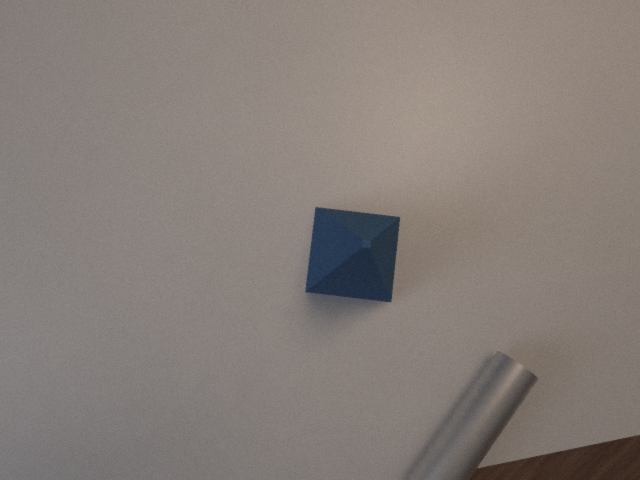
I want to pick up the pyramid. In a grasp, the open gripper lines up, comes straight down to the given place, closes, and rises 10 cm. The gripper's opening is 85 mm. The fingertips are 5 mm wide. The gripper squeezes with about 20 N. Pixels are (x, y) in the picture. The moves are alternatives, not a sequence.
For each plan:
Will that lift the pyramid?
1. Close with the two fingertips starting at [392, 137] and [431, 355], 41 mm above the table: No.
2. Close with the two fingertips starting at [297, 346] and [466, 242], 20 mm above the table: No.
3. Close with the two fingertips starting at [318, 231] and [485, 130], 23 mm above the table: No.
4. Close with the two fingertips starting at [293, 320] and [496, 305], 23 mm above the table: No.
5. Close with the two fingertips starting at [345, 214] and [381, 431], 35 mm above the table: Yes.
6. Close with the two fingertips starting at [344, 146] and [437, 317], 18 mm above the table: No.
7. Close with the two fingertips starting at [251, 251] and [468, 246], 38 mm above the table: Yes.
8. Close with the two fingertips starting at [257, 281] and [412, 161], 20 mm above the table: No.
